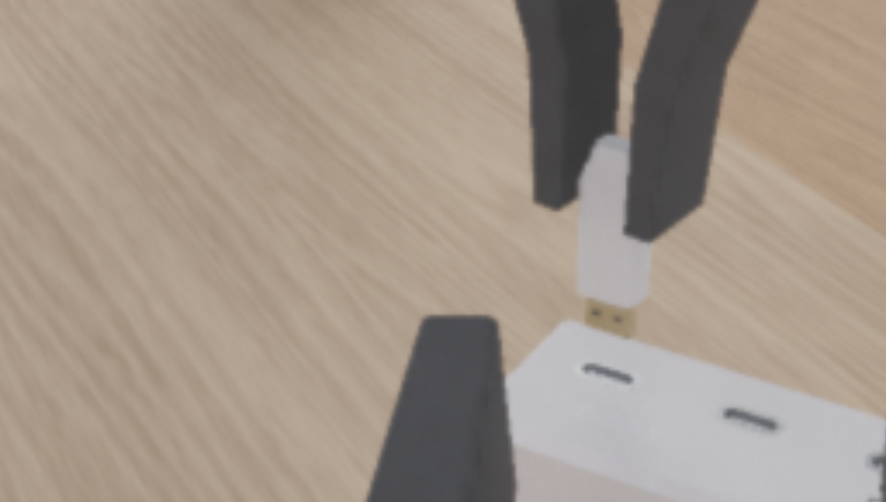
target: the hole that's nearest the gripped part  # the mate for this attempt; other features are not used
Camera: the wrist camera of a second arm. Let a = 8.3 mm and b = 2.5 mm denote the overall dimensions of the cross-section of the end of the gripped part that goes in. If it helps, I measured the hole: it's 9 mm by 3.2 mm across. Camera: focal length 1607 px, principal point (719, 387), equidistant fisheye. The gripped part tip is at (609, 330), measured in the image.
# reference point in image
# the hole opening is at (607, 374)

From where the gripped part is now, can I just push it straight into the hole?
Yes. It's lined up and straight, so guide it straight in.
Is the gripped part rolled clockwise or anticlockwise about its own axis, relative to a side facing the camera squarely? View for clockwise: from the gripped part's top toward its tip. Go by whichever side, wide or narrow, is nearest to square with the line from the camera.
Clockwise
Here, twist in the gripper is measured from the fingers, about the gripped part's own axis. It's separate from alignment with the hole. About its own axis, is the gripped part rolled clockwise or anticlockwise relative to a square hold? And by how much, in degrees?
Hard to tell from this view: somewhere between 0° and 29° anticlockwise. A closer look or another angle would help.
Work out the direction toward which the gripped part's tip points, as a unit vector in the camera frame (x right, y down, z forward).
[-0.08, 0.82, 0.56]
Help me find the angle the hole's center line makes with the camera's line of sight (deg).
56
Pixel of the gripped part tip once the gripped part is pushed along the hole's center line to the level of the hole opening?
(607, 374)
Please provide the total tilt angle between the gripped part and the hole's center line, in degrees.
0
